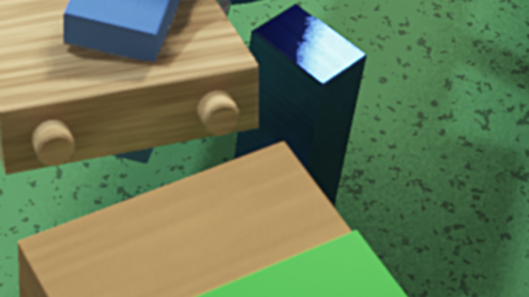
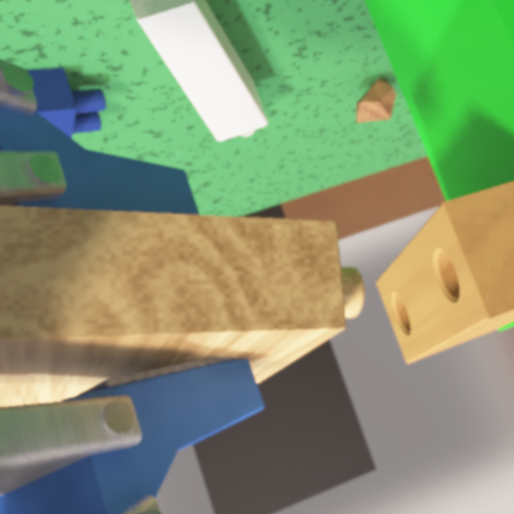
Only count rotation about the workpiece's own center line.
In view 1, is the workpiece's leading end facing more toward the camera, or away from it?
toward
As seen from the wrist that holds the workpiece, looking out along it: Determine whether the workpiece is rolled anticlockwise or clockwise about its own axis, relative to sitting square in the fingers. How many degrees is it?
clockwise, 1°
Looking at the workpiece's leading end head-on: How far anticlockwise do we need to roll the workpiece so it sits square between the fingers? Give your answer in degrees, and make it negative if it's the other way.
-1
